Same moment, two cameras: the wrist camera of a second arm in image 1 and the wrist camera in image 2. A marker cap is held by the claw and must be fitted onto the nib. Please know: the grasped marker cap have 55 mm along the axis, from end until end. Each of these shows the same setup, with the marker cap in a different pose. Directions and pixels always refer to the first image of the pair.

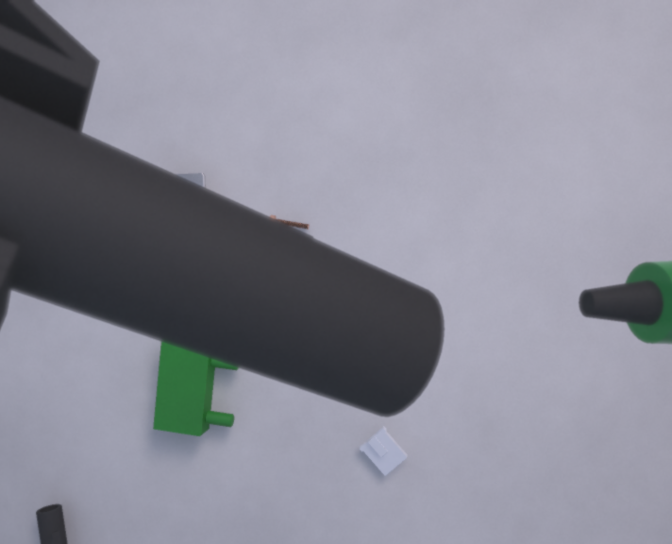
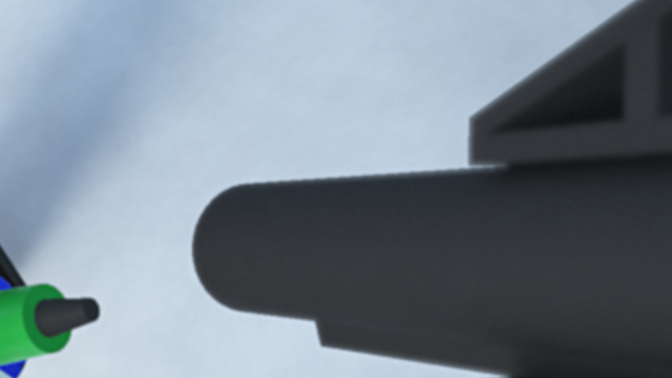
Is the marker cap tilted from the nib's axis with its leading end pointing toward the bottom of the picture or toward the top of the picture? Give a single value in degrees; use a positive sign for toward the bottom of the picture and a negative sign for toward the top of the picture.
20
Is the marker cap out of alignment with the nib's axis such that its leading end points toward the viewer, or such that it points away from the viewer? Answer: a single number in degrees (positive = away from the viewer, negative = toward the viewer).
17
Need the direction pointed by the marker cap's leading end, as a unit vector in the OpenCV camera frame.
[0.85, 0.36, 0.39]

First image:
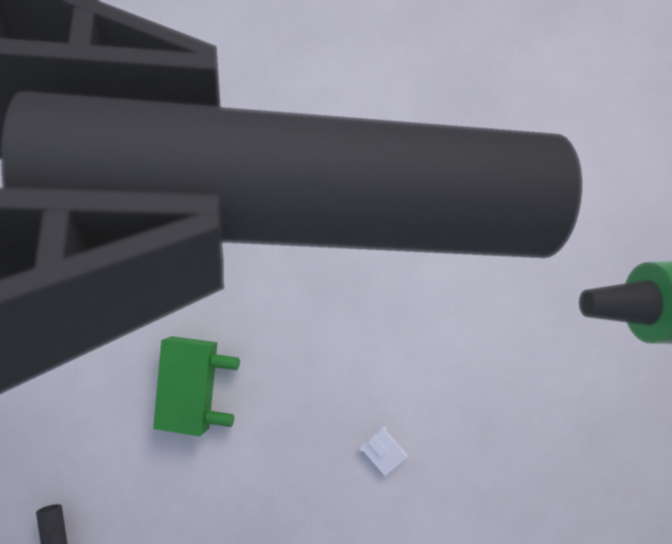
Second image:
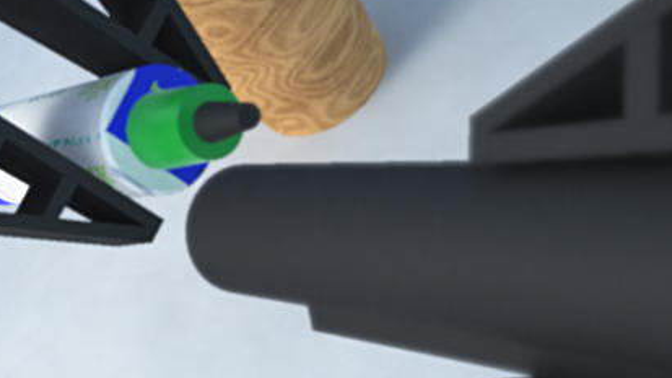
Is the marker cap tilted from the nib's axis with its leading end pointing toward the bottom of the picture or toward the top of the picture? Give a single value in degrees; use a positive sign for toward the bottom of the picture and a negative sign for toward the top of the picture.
3
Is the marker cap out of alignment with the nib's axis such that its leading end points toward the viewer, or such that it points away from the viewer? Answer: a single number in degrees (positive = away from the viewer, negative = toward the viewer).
-1
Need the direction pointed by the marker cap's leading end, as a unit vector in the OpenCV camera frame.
[0.99, 0.04, 0.15]
